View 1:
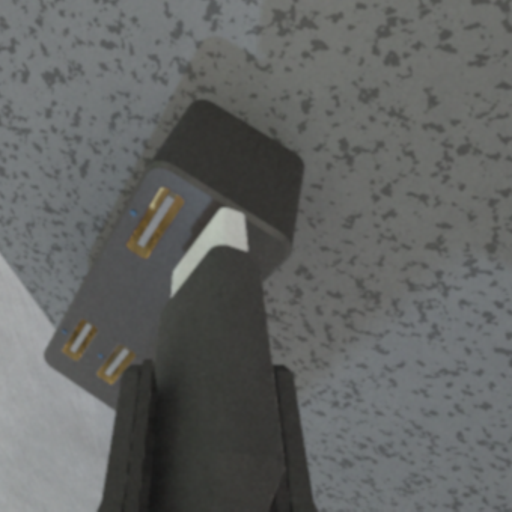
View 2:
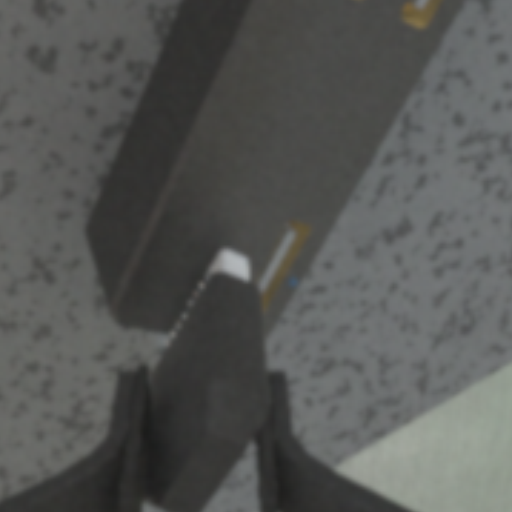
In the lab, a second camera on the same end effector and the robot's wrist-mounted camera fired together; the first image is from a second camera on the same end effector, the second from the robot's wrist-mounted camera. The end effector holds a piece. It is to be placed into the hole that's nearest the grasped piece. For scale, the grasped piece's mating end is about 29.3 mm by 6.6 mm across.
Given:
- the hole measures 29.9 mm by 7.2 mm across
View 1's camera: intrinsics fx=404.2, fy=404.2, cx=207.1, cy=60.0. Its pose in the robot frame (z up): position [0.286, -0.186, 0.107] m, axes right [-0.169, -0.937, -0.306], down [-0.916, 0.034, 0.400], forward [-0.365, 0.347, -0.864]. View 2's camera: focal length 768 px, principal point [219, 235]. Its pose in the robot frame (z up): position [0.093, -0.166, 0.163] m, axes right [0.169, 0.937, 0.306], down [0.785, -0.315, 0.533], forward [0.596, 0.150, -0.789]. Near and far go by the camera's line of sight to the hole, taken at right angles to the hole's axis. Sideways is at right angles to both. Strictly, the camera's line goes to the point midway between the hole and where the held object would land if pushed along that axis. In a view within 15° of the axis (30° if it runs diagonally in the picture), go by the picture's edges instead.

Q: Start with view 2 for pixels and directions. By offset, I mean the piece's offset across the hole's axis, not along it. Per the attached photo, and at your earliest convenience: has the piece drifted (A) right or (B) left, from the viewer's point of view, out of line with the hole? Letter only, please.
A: B

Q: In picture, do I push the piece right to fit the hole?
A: Yes

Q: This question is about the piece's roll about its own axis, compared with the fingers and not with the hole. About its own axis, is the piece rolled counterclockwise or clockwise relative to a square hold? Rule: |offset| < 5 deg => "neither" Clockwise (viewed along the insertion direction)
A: clockwise

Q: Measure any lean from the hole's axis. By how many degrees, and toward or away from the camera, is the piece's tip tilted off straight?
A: 11 degrees, away from the camera.

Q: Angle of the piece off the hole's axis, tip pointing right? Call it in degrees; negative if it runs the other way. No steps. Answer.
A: +14

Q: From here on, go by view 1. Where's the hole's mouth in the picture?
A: [153, 225]

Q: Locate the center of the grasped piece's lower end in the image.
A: [206, 245]

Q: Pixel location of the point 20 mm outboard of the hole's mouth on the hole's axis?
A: [117, 290]

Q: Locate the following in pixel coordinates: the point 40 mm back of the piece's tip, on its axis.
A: [206, 457]

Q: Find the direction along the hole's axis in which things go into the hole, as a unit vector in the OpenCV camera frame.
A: [0.31, -0.40, 0.86]

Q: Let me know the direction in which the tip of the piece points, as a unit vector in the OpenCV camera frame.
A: [0.00, -0.49, 0.87]

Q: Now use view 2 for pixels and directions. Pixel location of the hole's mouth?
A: [270, 276]

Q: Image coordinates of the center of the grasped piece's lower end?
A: [206, 304]

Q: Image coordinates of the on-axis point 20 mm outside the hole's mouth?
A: [304, 331]

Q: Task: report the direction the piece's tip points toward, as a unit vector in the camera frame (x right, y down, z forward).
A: [0.00, -0.49, 0.87]

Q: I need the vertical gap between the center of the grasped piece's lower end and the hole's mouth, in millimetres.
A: 3.2 mm

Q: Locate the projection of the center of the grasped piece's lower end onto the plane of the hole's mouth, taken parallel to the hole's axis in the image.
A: [201, 295]

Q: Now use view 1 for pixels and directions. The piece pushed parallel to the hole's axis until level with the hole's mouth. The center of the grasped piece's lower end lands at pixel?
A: [210, 235]

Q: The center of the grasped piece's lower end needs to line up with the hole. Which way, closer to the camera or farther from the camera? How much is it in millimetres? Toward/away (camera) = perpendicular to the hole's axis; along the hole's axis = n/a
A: farther, 7.0 mm
